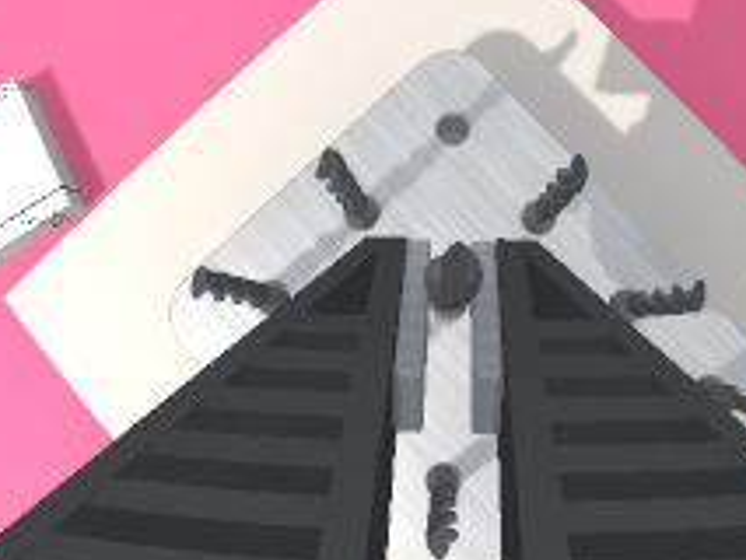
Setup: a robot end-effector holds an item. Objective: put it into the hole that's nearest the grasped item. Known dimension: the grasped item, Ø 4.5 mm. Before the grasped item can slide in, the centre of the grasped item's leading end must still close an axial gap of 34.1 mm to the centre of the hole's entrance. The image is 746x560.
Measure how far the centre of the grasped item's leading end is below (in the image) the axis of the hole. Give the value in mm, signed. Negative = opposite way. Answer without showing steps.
1
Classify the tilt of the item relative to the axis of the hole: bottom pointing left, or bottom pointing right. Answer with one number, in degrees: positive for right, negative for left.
0
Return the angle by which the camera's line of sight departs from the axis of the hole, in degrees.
2 degrees
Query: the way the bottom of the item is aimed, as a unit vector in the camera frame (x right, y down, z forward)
[-0.01, 0.20, 0.98]
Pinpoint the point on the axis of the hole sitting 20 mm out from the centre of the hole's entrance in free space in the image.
(448, 300)
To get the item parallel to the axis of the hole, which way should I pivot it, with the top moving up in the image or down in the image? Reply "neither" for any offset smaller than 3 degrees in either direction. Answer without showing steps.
neither
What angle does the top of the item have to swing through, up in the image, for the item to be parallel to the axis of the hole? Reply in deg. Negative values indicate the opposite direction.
0
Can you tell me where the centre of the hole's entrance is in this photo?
(448, 303)
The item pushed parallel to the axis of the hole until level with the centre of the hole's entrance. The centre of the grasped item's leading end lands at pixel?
(448, 307)
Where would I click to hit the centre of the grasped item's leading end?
(448, 301)
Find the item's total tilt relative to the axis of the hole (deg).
0 degrees
